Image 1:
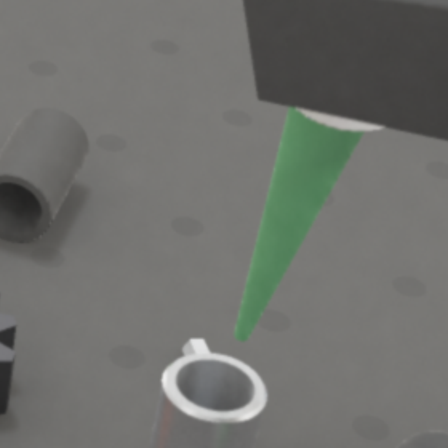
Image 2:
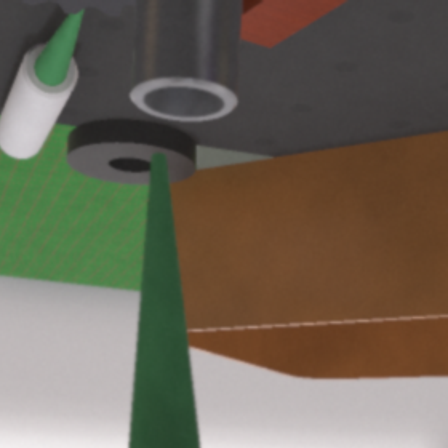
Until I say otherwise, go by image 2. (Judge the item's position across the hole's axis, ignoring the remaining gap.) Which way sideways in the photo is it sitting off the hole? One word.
left
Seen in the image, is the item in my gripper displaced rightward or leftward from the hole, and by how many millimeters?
Leftward, 2.8 mm
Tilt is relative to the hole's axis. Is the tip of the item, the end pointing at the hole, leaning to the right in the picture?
No
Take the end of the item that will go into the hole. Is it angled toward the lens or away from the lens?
Away from the lens
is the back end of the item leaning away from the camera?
no
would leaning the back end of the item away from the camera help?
yes
